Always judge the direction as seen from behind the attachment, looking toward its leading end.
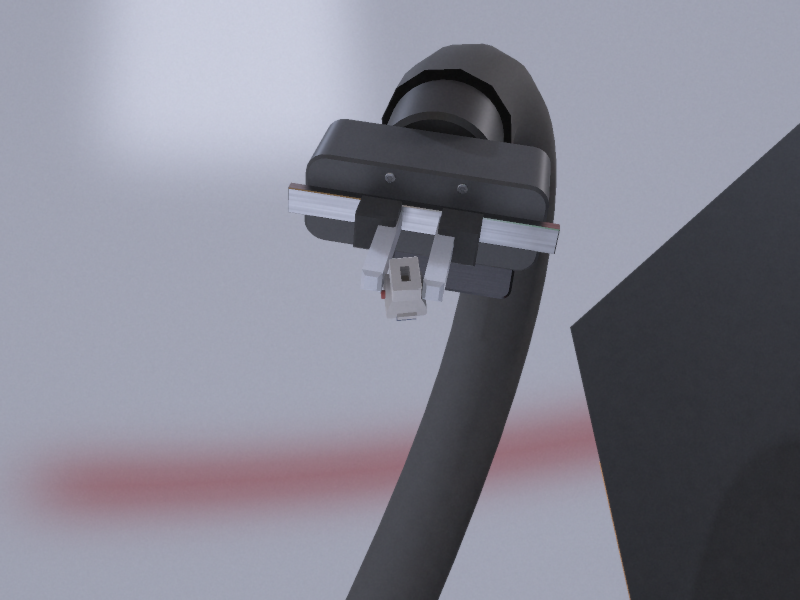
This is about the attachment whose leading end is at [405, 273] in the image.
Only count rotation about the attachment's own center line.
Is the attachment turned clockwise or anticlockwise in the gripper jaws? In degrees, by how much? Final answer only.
clockwise, 17 degrees
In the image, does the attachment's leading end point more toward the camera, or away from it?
toward
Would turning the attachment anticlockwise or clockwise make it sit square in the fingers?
anticlockwise
